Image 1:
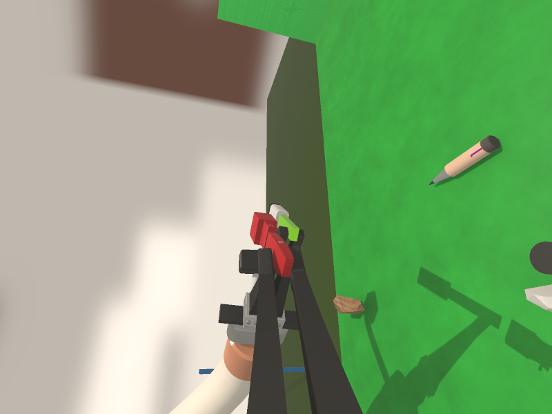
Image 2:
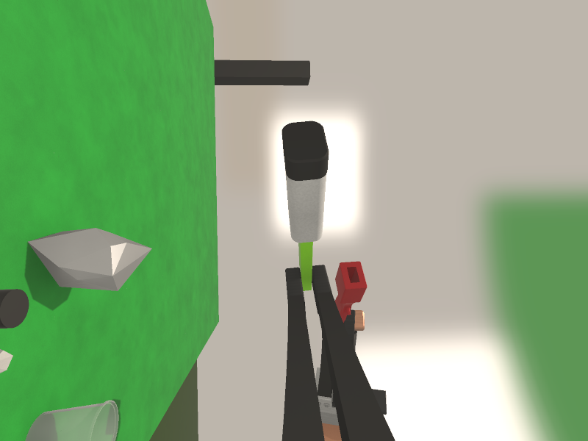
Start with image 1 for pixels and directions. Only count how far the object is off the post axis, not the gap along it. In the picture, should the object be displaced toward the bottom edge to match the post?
Yes

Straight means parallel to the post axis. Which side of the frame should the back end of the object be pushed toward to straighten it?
Left

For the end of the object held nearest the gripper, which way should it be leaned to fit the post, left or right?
left

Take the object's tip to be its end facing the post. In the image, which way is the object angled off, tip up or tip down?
Tip up

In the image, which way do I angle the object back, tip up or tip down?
Tip down

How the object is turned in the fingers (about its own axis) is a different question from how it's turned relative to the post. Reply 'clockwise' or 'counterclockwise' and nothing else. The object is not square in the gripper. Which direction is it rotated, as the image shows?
clockwise

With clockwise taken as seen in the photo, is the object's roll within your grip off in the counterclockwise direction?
No

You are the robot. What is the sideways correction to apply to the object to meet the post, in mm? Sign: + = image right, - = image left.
+29.0 mm

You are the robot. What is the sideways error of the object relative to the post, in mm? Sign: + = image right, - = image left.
-29.0 mm
